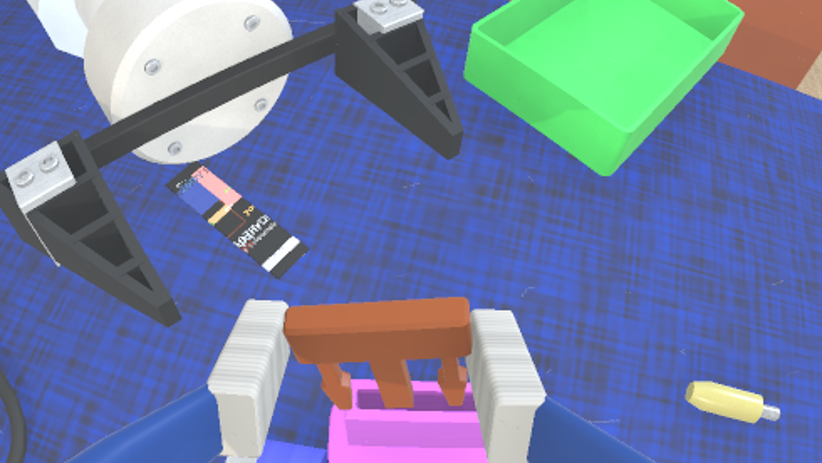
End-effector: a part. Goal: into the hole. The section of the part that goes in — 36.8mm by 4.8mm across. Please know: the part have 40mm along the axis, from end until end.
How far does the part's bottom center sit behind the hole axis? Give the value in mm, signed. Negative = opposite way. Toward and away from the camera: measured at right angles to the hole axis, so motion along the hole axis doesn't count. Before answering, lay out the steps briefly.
Bottom at (400, 400), hole at (424, 400)
Gap along the axis ≈ 8.6 mm
Pushed straight in, it lands at (398, 409)
Its miss has a component of 13.8 px toward the viewer
Scale that way ≈ 3.4 px/mm
Offset = 13.8 / 3.4 = 4.1 mm
Answer: -4.1
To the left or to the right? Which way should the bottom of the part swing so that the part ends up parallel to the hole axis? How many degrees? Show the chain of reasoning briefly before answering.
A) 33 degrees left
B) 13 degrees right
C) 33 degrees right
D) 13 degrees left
Bottom at (400, 400)
30 mm back along its center line: (381, 339)
If it were straight, that would be at (406, 360)
The difference has a component of 29.2 px to the left
At about 4.49 px/mm, that's 29.2 / 4.49 = 6.5 mm
Its upper end leans asin(6.5 / 30) = 13° that way, so its bottom points to the right
Answer: D
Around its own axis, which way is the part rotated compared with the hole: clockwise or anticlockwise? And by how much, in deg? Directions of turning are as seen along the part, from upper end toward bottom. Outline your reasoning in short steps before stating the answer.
Across its bottom, its midline runs from (339, 402) to (462, 397)
Matched to the hole, that would run from (339, 402) to (462, 397)
So it's rolled about 0°
Answer: 0 degrees
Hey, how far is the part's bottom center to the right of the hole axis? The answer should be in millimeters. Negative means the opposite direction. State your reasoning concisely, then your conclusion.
Bottom at (400, 400), hole at (424, 400)
Gap along the axis ≈ 8.6 mm
Pushed straight in, it lands at (398, 409)
Its miss has a component of 23.1 px to the left
Scale that way ≈ 3.6 px/mm
Offset = 23.1 / 3.6 = 6.4 mm
Answer: -6.4
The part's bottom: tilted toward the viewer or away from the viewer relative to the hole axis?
toward
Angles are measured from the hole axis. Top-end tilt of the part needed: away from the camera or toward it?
The top end needs tilting 8° toward the camera.
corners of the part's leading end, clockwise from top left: (339, 394), (462, 389), (463, 405), (338, 410)
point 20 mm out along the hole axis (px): (430, 377)
